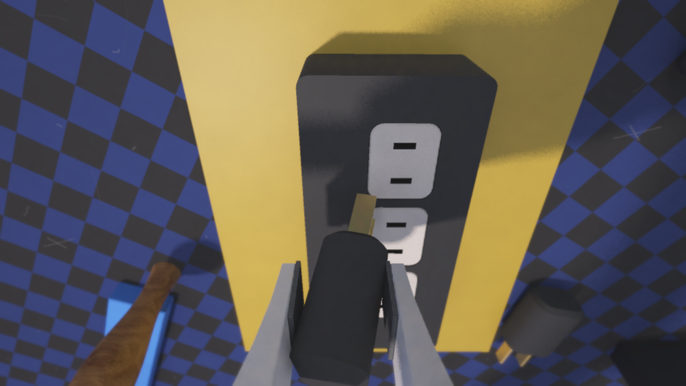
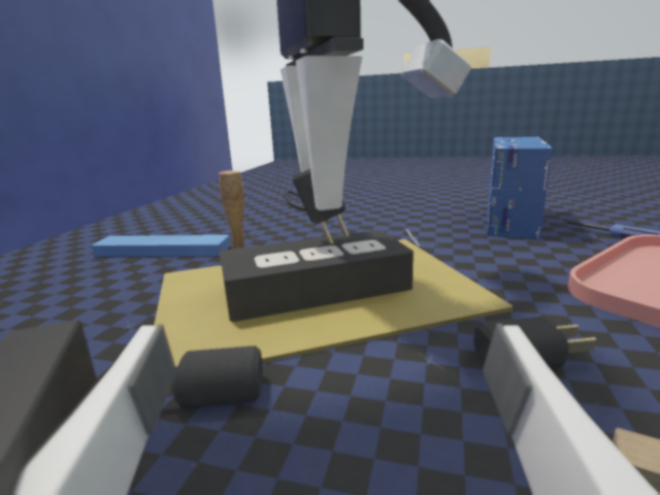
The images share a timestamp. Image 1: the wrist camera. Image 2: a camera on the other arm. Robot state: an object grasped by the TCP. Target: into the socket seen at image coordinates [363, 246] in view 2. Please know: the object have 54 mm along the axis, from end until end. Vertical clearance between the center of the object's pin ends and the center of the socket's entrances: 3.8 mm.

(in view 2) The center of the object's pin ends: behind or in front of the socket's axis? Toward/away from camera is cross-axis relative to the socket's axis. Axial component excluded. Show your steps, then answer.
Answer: View 2: tip at [339, 239], socket at [363, 246]
View 1: tip at [366, 207], socket at [402, 164]
Let g be the gap along the axis, d the offset away from view 2's camera, and s the offset to the right in view 2
s ≈ -17.3 mm
In view 2 it looks 5.4 mm out along the axis: 0.94 g + 0.33 d + 0.01 s = 5.4
In view 1 it looks -15.4 mm across the axis (right is positive): -0.78 d + 0.63 s = -15.4
Solving: g = 3.9 mm, d = 5.8 mm
Answer: behind
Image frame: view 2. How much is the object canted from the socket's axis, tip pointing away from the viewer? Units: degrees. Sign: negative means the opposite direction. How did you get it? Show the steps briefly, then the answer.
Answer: If it were straight, the object would be seen about 72° from end-on
It's seen about 79° from end-on
Its back end leans 79 - 72 = 7° away from the viewer, so its tip points toward the viewer
Answer: -7
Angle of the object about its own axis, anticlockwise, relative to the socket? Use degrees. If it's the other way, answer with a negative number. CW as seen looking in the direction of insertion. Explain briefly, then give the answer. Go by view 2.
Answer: Across its tip, its midline runs from [330, 243] to [347, 235]
Matched to the socket, that would run from [330, 243] to [347, 235]
So it's rolled about 0°
Answer: 0
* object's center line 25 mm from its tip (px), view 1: [351, 274]
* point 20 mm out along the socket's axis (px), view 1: [412, 198]
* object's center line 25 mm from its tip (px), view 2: [325, 207]
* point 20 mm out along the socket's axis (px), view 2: [363, 219]
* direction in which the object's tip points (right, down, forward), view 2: [0.40, 0.90, 0.19]
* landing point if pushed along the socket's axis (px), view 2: [339, 244]
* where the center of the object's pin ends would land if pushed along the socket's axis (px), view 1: [366, 200]
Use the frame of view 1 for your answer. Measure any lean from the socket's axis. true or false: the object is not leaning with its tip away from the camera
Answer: true
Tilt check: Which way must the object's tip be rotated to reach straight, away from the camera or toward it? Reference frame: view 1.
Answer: The tip must be rotated 16° away from the camera.
